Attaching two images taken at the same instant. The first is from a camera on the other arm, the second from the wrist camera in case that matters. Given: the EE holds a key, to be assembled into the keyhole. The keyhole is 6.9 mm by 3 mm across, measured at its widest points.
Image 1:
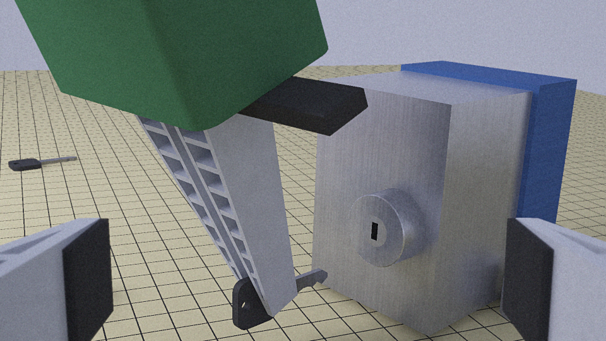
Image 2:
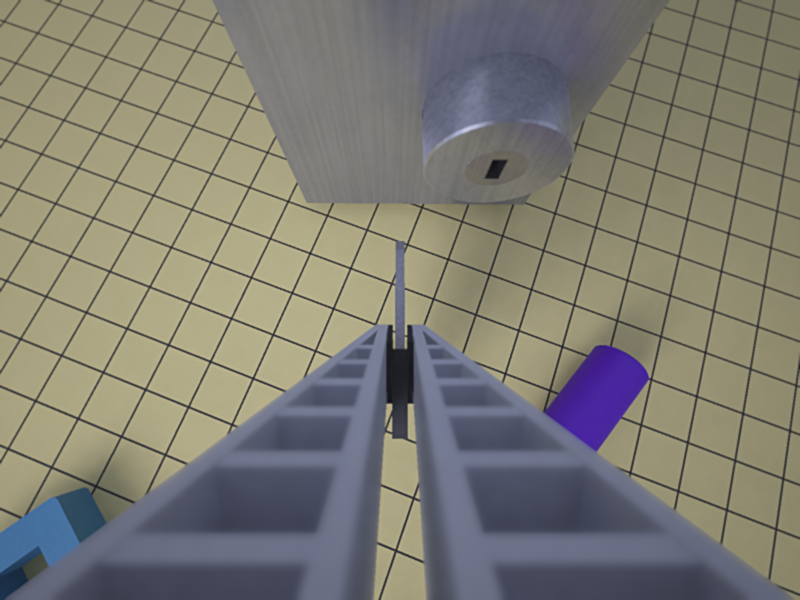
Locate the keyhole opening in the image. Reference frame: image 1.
x=374, y=231

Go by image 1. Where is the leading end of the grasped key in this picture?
x=325, y=274

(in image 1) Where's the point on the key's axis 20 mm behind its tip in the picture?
x=288, y=287

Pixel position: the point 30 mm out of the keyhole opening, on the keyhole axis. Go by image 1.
x=317, y=250

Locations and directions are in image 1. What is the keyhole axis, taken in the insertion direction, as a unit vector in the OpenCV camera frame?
[0.73, -0.17, 0.67]

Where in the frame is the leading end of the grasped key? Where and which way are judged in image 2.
x=399, y=242

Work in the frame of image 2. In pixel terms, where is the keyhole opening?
x=495, y=169

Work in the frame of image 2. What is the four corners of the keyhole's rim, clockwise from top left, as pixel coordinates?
x=492, y=159, x=508, y=159, x=498, y=178, x=484, y=178

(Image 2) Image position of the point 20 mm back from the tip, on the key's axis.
x=399, y=322

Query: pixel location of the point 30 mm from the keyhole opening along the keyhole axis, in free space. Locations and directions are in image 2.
x=504, y=321

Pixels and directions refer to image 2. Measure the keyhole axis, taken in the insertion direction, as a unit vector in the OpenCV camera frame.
[0.00, -0.98, 0.22]

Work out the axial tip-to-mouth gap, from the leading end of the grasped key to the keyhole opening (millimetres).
6.6 mm

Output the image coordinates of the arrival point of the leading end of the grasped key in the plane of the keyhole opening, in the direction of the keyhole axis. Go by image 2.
x=399, y=217

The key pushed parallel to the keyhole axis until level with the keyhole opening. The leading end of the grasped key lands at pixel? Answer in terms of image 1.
x=337, y=269

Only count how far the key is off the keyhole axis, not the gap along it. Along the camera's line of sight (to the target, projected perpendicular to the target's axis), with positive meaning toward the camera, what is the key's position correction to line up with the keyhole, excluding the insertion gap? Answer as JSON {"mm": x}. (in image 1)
{"mm": 27.4}

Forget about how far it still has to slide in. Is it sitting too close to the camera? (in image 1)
No

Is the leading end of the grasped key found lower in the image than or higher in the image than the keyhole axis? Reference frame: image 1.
Lower

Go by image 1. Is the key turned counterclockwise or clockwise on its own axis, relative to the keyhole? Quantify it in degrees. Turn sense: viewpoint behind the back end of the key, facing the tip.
Counterclockwise, 1°
